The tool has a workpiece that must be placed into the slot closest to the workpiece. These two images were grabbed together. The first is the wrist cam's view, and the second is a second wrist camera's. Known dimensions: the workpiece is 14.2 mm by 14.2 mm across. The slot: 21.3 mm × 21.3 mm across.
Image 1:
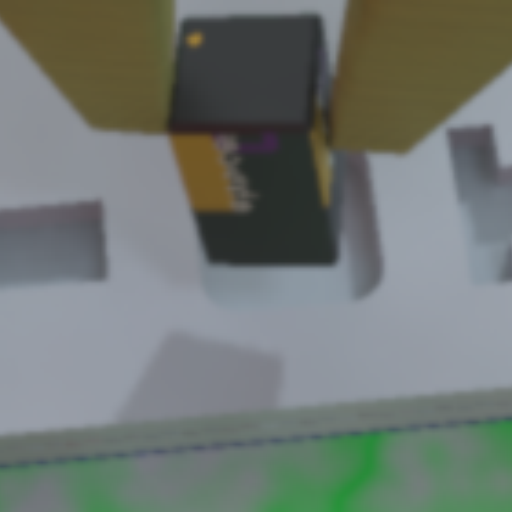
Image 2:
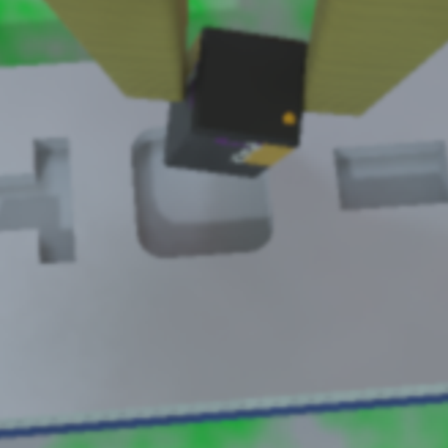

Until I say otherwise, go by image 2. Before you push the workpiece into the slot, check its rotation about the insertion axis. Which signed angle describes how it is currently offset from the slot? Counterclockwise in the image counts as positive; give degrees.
-10°

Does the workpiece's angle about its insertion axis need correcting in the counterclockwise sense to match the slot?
Yes.

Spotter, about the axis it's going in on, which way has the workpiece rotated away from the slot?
Clockwise

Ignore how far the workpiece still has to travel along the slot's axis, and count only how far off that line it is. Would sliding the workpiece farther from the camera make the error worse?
Yes

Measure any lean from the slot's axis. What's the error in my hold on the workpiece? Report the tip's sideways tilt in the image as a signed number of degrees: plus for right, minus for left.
-8°

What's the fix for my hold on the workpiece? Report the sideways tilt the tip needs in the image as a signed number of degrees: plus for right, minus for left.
8°

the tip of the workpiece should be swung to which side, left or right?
right

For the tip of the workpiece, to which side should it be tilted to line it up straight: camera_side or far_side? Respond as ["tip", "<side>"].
["tip", "camera_side"]

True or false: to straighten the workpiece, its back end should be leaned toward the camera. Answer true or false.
false

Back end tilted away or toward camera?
toward
